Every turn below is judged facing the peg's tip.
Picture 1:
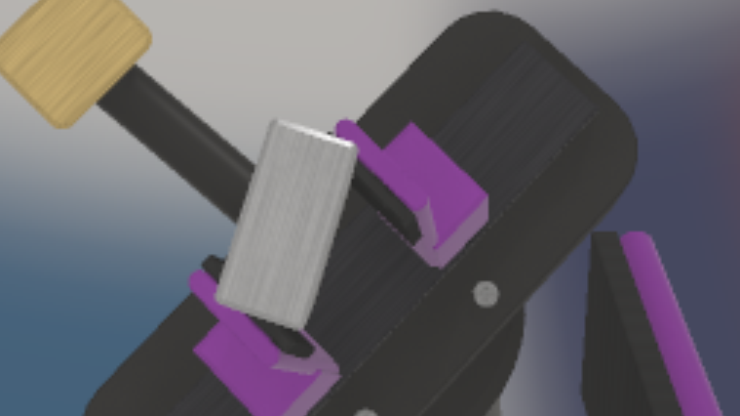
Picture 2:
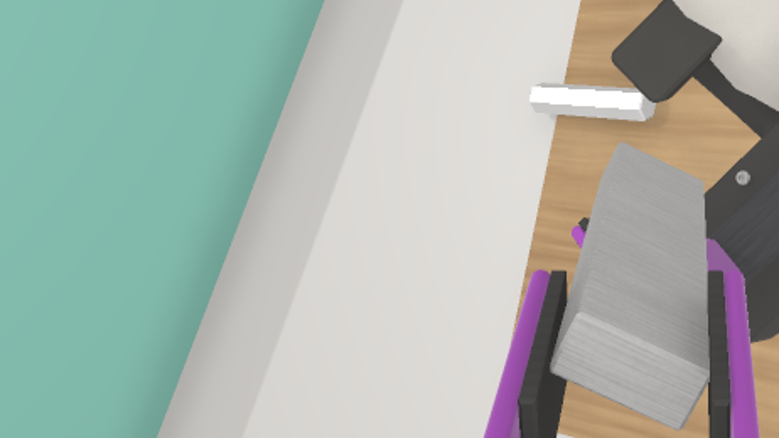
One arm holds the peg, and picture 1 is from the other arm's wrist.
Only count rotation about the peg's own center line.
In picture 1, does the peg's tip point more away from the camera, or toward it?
toward

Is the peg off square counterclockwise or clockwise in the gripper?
counterclockwise

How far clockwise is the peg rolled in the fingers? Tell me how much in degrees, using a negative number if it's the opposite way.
-27
